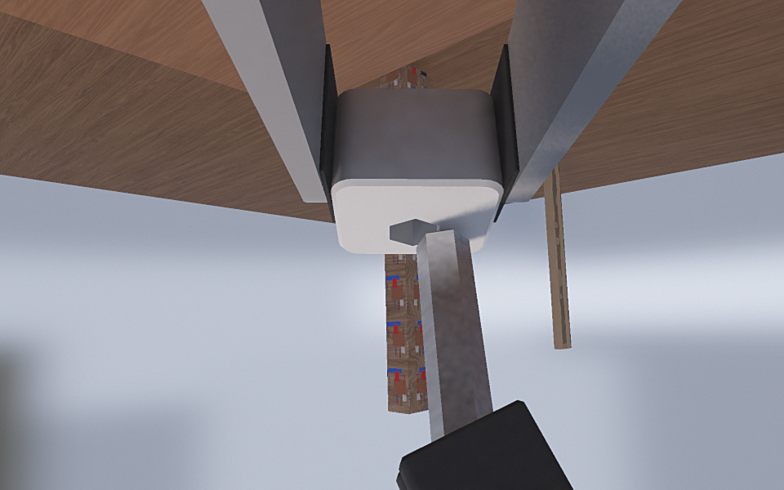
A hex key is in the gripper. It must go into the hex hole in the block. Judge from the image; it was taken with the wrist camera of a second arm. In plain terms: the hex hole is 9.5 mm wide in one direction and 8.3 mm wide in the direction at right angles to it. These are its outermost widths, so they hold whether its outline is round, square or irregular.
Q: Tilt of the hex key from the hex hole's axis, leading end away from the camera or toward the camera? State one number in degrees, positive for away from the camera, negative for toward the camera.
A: 4
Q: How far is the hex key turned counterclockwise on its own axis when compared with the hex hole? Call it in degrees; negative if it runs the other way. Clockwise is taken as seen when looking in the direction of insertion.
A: -18
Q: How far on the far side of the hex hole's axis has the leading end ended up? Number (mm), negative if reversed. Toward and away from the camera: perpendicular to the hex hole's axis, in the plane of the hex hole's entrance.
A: 0.7
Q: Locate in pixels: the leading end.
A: [442, 241]
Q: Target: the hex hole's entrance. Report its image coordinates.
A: [414, 233]
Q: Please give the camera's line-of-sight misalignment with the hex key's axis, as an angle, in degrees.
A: 58 deg
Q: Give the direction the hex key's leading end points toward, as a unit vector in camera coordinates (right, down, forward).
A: [-0.04, -0.85, 0.53]
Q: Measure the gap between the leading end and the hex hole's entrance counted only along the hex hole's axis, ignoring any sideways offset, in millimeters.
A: 1.4 mm
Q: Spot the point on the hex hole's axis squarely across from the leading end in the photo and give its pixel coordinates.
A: [414, 240]
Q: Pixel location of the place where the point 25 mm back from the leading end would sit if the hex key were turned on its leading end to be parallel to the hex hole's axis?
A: [449, 392]
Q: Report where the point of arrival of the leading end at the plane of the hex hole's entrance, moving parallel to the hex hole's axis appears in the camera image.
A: [441, 234]
